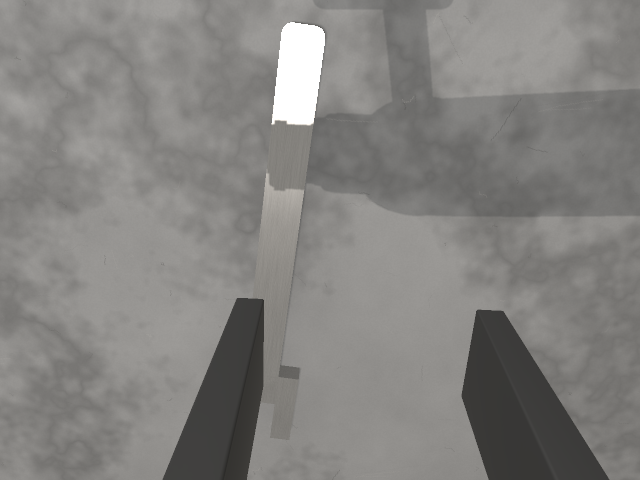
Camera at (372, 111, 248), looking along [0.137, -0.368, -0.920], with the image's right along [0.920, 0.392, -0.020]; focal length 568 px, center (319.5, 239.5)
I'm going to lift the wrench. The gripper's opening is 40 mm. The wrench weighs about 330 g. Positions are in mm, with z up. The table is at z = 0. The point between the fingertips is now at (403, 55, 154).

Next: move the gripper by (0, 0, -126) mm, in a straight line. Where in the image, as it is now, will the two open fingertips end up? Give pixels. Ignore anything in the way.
(298, 167) and (398, 172)

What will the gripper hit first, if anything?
Nothing

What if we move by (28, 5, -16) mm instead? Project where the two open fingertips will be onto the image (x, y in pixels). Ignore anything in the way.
(393, 331) and (571, 340)

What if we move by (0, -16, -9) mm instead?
(241, 379) and (423, 388)

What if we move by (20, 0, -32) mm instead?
(350, 299) and (508, 306)

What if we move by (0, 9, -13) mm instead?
(286, 276) and (475, 285)

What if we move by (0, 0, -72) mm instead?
(289, 215) and (417, 221)

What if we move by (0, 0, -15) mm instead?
(271, 306) and (453, 315)
